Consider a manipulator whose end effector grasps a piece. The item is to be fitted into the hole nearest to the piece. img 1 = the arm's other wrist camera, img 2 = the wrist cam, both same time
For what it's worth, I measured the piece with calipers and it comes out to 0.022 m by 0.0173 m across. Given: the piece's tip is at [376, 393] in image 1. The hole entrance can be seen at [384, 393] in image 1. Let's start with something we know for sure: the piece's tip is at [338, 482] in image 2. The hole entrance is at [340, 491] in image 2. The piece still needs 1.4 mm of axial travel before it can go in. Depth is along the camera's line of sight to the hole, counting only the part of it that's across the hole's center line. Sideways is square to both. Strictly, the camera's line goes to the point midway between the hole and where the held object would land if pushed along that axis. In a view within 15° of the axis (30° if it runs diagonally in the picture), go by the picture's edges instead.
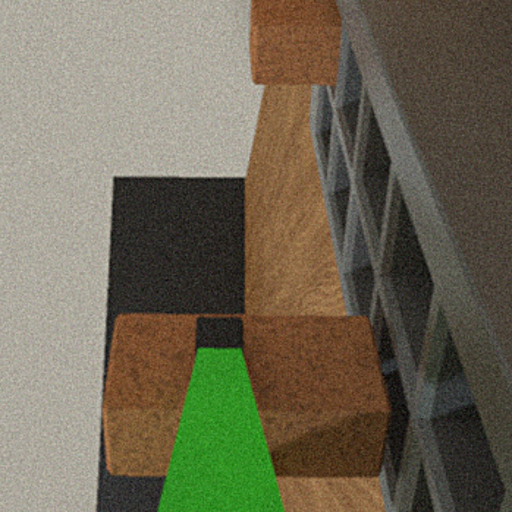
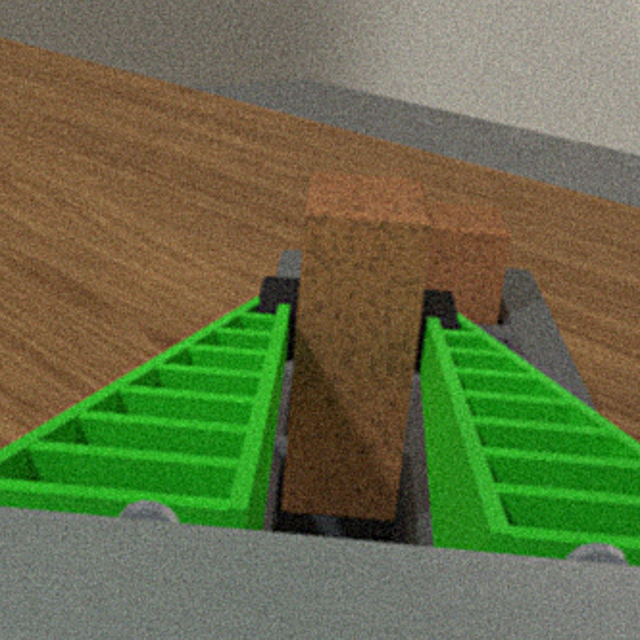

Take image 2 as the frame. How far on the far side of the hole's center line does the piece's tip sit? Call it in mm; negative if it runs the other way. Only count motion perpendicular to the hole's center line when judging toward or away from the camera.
0
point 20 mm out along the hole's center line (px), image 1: [276, 392]
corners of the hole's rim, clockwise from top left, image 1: [378, 299], [407, 413], [391, 495], [367, 377]
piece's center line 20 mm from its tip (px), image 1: [268, 393]
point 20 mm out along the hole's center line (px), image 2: [352, 381]
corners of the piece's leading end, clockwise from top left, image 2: [294, 448], [384, 456], [388, 521], [287, 511]
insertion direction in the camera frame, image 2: [-0.06, 0.91, 0.40]
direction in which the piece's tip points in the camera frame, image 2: [-0.06, 0.91, 0.40]
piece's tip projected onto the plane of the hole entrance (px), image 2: [337, 490]
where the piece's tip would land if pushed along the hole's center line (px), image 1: [384, 394]
